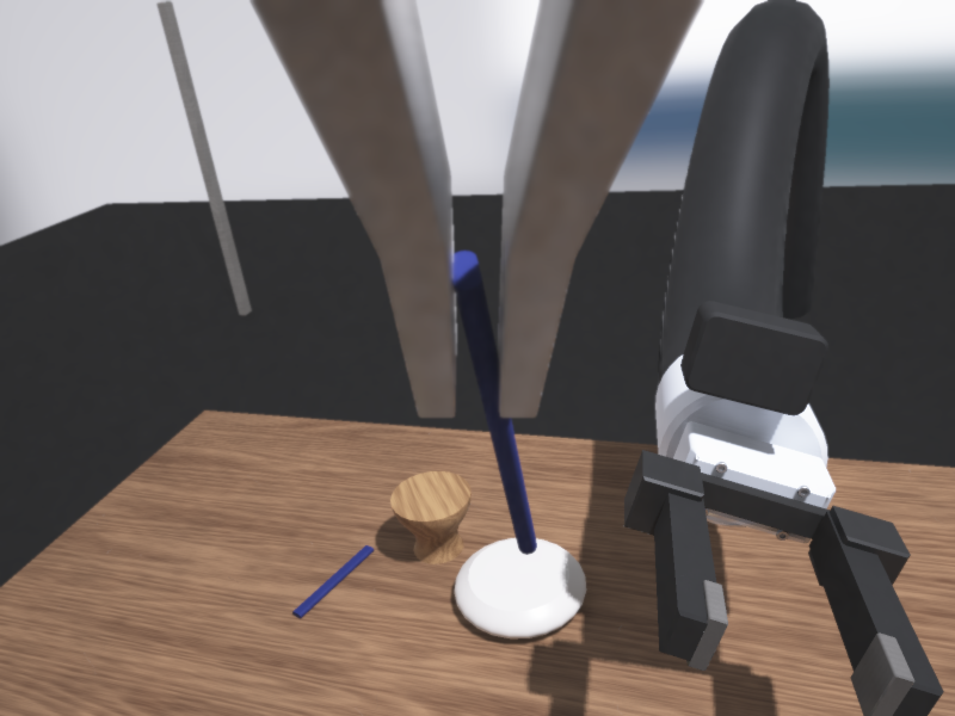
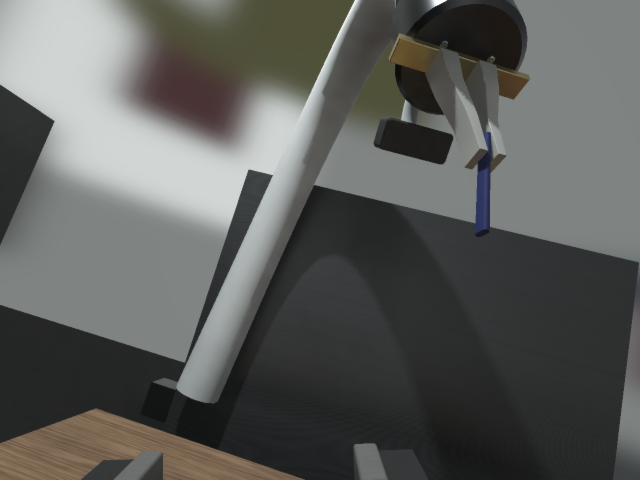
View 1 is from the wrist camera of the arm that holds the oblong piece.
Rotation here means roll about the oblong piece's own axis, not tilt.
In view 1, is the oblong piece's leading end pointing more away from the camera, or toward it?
Away
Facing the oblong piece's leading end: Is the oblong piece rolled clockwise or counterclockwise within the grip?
Clockwise
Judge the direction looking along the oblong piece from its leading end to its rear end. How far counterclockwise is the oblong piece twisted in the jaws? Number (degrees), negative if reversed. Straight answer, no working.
-9.4
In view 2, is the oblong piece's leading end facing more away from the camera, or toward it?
Toward
